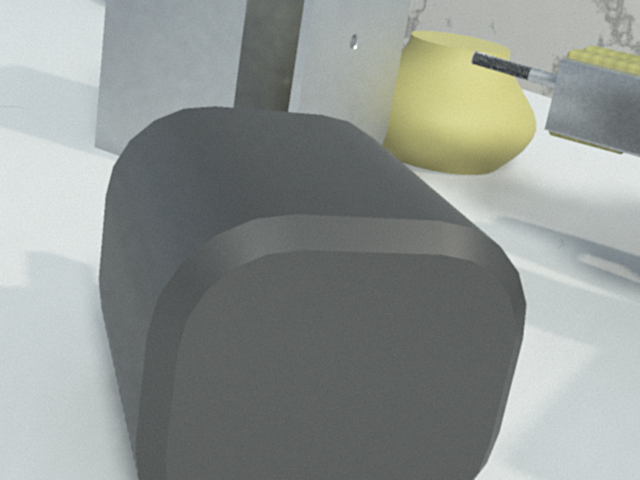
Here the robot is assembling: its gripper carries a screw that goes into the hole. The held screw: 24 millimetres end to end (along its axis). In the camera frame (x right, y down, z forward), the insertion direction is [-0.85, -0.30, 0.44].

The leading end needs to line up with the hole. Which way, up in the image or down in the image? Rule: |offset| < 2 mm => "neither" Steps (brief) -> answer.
Leading end at (473, 57), hole at (354, 42)
Gap along the axis ≈ 28.8 mm
Pushed straight in, it lands at (356, 28)
Its miss has a component of 13.5 px up in the image
Scale that way ≈ 4.55 px/mm
Offset = 13.5 / 4.55 = 3.0 mm
Answer: Down

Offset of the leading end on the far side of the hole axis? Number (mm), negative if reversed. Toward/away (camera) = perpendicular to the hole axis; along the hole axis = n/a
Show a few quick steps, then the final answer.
Leading end at (473, 57), hole at (354, 42)
Gap along the axis ≈ 28.8 mm
Pushed straight in, it lands at (356, 28)
Its miss has a component of 1.2 px towards the camera
Scale that way ≈ 2.05 px/mm
Offset = 1.2 / 2.05 = 0.6 mm
Answer: -0.6

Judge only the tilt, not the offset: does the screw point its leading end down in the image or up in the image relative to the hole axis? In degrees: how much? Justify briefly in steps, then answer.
Leading end at (473, 57)
10 mm back along its center line: (518, 70)
If it were straight, that would be at (517, 68)
The difference has a component of 2.2 px down in the image
At about 4.94 px/mm, that's 2.2 / 4.94 = 0.4 mm
Its back end leans asin(0.4 / 10) = 2° that way, so its leading end points up in the image
Answer: 2° up
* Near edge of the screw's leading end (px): (471, 56)
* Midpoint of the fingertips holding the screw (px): (570, 89)
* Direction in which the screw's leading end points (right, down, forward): [-0.86, -0.34, 0.38]
